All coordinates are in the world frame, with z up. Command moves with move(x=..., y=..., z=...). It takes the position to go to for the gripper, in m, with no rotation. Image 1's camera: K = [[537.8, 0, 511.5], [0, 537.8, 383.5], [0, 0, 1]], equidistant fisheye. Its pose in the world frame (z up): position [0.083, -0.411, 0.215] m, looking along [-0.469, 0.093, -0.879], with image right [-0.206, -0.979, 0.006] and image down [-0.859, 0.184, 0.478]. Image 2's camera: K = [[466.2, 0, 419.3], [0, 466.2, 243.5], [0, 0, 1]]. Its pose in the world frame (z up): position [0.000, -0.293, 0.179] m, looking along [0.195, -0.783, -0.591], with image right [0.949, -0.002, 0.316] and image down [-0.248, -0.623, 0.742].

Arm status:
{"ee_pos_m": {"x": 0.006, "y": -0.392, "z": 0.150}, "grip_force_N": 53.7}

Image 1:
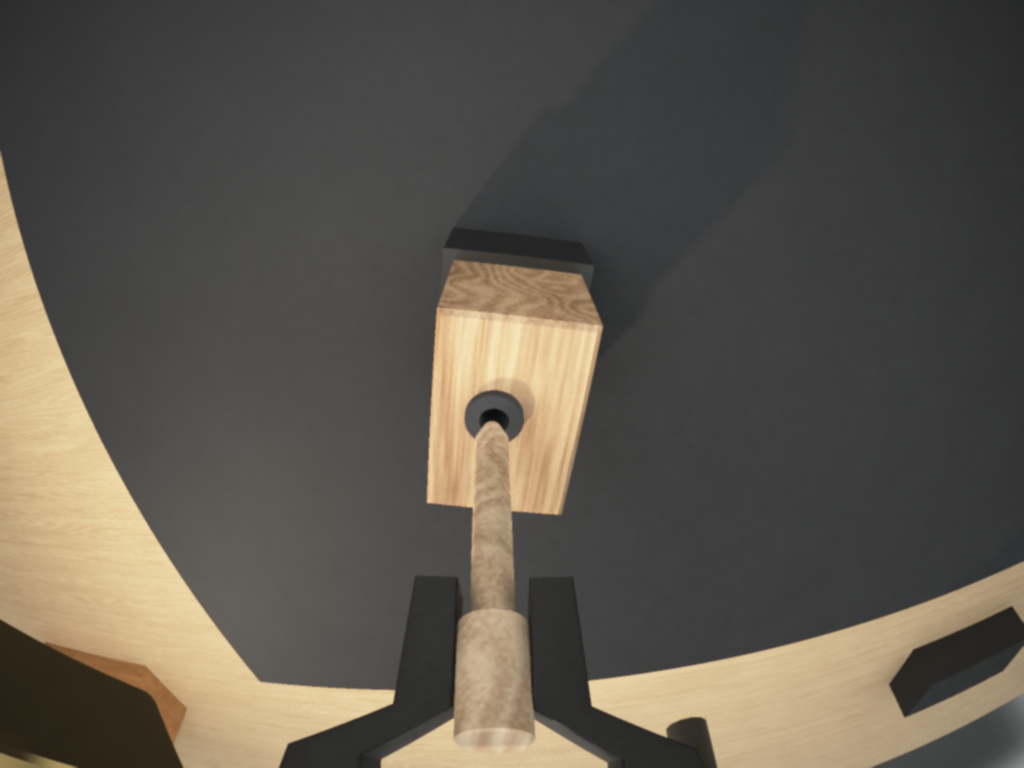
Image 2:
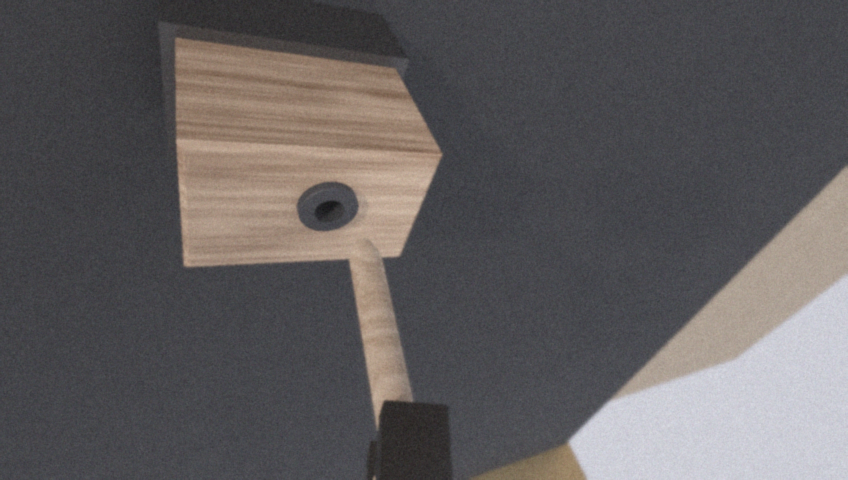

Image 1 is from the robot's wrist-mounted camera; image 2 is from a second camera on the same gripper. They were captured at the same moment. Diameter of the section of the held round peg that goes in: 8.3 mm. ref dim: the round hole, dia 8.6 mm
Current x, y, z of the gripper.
{"x": 0.006, "y": -0.392, "z": 0.150}
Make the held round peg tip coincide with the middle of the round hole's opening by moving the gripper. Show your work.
Now at {"x": 0.006, "y": -0.392, "z": 0.150}
Move by {"x": -0.006, "y": 0.001, "z": -0.013}
x: 0.006 - 0.006 = 0.000
y: -0.392 + 0.001 = -0.391
z: 0.150 - 0.013 = 0.137
Answer: move(x=0.000, y=-0.391, z=0.137)
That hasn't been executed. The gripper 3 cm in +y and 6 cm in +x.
move(x=0.066, y=-0.362, z=0.150)
